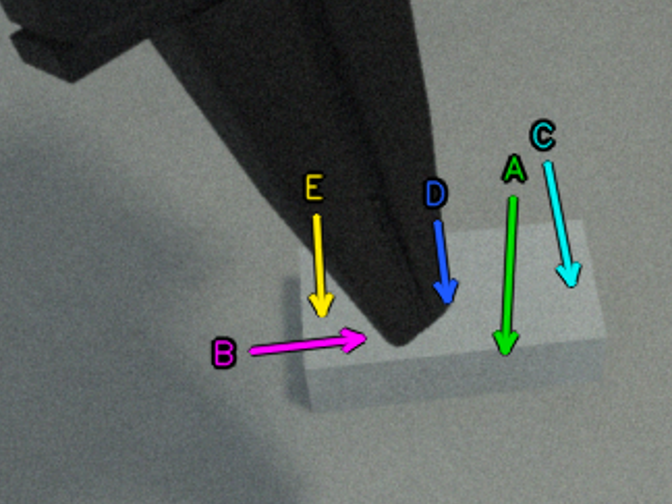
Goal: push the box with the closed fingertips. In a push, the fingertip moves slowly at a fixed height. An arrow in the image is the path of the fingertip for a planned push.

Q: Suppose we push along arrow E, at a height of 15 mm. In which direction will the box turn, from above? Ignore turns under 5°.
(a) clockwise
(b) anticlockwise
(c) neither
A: b
